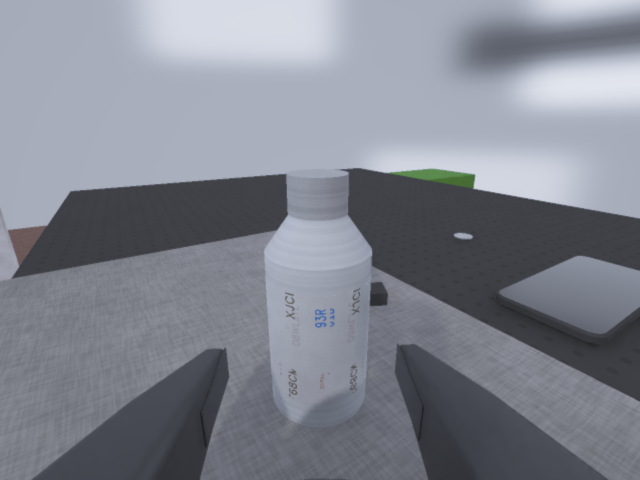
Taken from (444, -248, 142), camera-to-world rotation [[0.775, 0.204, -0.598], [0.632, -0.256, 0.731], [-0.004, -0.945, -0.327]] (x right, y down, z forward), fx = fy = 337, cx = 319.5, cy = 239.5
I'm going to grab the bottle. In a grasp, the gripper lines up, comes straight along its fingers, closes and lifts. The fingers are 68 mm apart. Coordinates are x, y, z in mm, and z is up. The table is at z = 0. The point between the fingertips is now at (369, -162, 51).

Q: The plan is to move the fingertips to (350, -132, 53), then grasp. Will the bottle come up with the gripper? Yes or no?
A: Yes

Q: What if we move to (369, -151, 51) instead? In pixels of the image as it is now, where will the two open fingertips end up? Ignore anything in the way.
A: (250, 349) and (407, 345)

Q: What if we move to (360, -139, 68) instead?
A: (253, 296) and (403, 293)

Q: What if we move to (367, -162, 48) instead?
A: (224, 366) and (389, 362)

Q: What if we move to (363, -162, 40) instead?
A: (221, 378) and (380, 374)

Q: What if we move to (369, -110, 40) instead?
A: (311, 328) and (439, 325)
